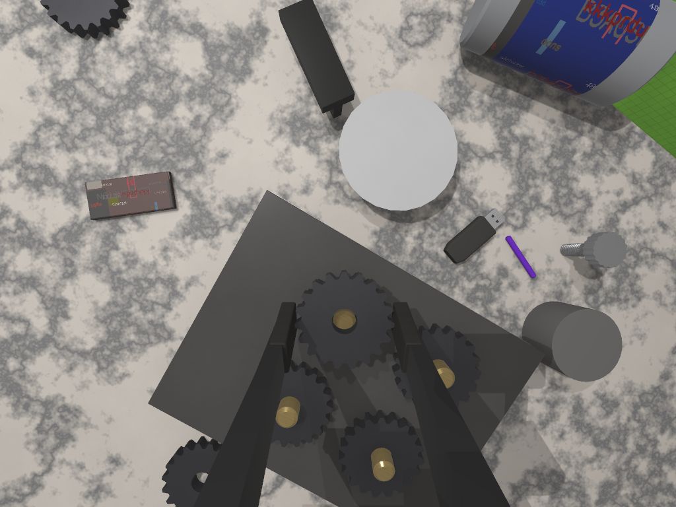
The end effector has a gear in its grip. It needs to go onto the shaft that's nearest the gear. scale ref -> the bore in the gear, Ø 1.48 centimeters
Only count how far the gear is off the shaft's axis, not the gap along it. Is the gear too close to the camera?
Yes.
